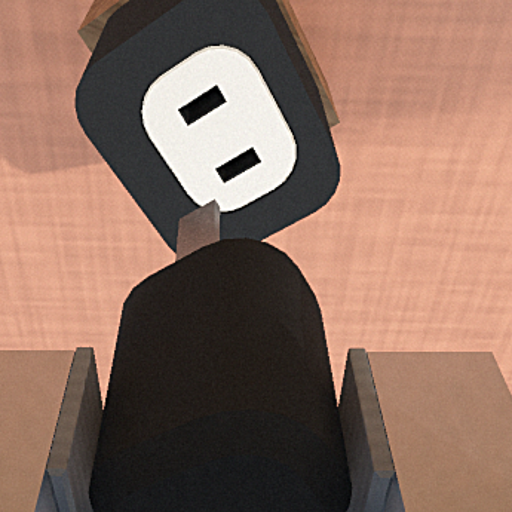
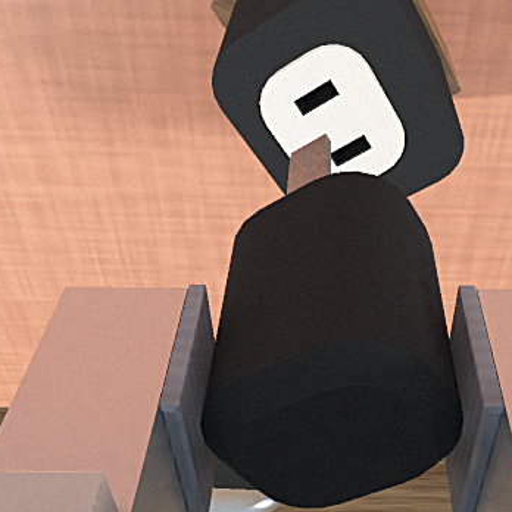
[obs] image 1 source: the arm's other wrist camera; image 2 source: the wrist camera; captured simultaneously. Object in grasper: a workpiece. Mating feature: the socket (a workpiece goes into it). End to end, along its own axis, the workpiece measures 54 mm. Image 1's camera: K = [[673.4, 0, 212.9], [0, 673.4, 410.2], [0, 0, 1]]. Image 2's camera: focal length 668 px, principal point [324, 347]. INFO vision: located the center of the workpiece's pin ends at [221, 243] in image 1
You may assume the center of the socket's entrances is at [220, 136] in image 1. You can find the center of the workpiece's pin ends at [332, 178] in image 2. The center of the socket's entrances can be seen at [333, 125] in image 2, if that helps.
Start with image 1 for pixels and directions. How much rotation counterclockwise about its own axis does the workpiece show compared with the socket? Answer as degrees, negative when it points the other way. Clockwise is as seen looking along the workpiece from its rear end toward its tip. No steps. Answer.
0.0
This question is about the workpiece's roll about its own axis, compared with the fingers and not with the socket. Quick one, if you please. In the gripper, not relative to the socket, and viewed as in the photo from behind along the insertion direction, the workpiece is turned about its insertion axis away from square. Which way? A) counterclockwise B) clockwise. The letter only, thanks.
A
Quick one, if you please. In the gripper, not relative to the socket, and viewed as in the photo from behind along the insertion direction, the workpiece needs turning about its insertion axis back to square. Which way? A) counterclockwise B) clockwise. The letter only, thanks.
B
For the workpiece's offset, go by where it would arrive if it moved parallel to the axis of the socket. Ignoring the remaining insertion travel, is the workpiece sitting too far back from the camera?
Yes.
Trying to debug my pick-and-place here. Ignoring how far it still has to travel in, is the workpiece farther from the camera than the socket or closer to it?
Farther
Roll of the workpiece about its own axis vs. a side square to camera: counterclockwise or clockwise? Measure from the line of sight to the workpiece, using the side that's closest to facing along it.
counterclockwise
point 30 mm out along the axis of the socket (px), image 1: [219, 216]
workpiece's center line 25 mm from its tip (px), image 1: [220, 343]
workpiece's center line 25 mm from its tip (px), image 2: [331, 276]
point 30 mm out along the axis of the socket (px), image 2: [333, 209]
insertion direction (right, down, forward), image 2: [0.01, -0.69, 0.72]
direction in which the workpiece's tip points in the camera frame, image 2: [0.01, -0.70, 0.72]
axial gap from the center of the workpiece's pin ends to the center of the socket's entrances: 2.90 cm
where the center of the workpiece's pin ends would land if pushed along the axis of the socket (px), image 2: [332, 99]
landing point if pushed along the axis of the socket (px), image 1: [221, 164]
